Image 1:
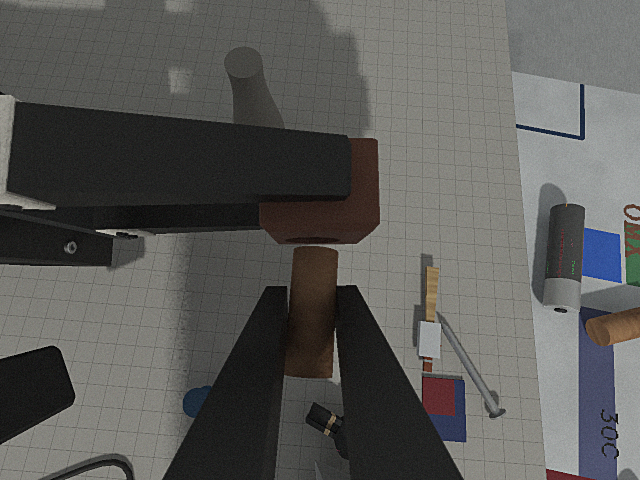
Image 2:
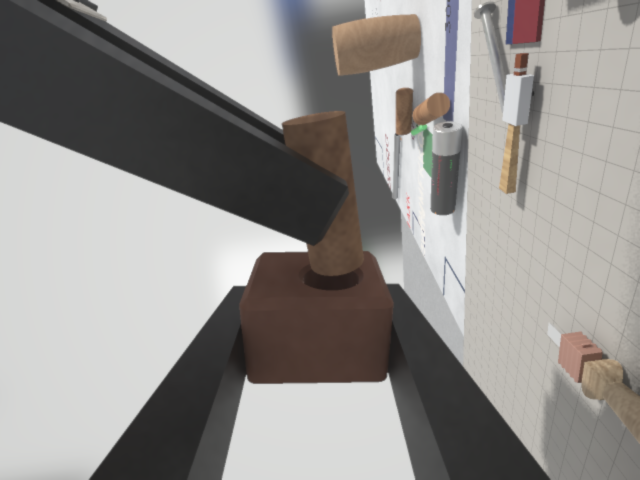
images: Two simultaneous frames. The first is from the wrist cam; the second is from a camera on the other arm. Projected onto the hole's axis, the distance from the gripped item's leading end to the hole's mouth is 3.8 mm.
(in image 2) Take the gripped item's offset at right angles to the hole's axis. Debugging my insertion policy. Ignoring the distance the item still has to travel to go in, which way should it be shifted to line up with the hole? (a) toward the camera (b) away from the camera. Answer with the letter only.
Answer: a

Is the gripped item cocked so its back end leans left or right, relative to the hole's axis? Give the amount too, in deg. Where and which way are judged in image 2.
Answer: 9° left

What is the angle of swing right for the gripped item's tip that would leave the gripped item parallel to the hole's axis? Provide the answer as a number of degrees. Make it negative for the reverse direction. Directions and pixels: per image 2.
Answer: -9

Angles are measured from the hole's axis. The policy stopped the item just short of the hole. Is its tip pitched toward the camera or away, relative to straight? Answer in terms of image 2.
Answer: Its tip is pitched away from the camera.

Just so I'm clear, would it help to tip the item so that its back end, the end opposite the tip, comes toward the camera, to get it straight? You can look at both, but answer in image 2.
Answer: No
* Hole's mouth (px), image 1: x=312, y=240
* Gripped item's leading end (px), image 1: x=315, y=251
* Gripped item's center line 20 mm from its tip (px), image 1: x=312, y=308
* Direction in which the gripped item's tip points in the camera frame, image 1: [0.06, -0.96, 0.27]
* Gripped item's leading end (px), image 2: x=337, y=261
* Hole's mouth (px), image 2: x=331, y=274
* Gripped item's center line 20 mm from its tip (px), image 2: x=326, y=198
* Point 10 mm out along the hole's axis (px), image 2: x=331, y=243
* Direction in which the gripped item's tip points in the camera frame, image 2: [0.16, 0.89, 0.43]
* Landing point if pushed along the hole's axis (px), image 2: x=336, y=272
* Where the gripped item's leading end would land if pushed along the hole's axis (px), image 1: x=315, y=241

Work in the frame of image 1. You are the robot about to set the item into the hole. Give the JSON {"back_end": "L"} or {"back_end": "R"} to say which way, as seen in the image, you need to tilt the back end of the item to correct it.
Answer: {"back_end": "R"}

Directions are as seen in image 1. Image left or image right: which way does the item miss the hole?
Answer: Image right
